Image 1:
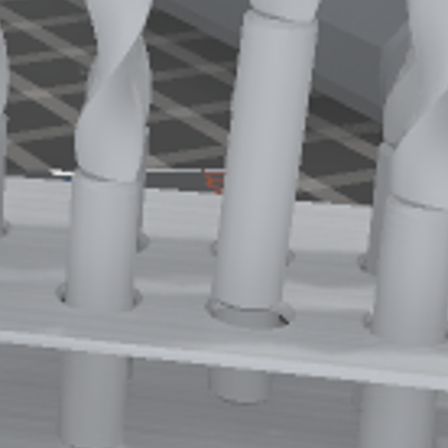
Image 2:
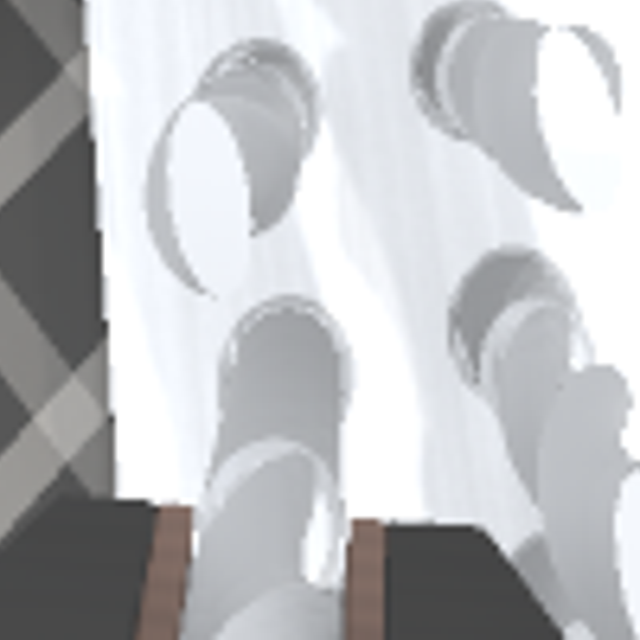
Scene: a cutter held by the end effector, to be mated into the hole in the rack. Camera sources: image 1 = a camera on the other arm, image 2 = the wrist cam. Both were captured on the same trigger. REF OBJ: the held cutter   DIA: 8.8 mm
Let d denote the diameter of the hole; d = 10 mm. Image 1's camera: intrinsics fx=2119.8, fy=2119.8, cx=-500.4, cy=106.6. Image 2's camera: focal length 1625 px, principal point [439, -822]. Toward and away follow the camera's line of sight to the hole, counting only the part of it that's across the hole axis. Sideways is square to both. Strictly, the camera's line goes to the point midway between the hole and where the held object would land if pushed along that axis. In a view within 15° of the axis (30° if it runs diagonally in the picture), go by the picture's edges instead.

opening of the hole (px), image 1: [250, 310]
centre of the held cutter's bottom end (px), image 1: [245, 300]
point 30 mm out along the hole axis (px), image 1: [269, 95]
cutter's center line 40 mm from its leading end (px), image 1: [281, 11]
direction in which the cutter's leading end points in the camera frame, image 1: [0.01, 0.93, 0.36]
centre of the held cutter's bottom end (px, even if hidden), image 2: [286, 370]
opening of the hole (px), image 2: [285, 378]
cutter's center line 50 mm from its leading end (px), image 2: [264, 597]
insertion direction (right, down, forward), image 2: [-0.06, 0.45, 0.89]
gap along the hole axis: 1.3 mm
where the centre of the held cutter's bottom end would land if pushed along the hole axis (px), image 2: [286, 367]
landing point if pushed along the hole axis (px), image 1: [244, 309]

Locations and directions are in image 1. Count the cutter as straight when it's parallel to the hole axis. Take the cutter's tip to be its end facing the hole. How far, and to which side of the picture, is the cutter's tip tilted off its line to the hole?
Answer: 2° to the left

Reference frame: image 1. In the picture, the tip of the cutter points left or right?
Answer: left

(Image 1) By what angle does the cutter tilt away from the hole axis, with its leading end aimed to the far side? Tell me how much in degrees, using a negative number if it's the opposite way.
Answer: 0

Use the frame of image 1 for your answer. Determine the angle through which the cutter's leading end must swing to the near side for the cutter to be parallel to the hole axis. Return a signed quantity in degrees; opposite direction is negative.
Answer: 0
